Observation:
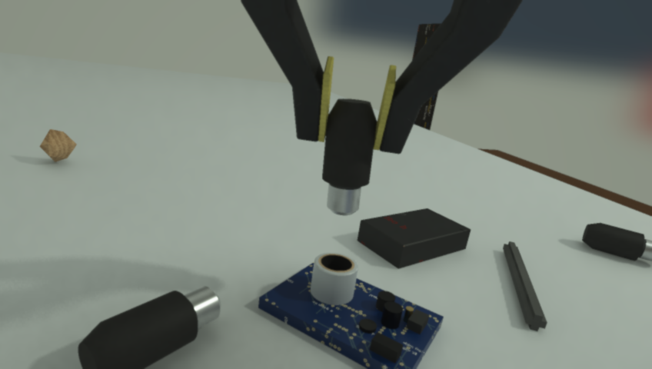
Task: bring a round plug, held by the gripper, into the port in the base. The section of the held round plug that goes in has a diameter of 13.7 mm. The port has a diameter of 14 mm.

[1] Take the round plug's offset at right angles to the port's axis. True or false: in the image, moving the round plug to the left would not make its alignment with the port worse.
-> False
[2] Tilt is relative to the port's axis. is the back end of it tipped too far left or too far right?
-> left
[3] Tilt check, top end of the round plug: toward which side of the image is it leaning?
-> Left
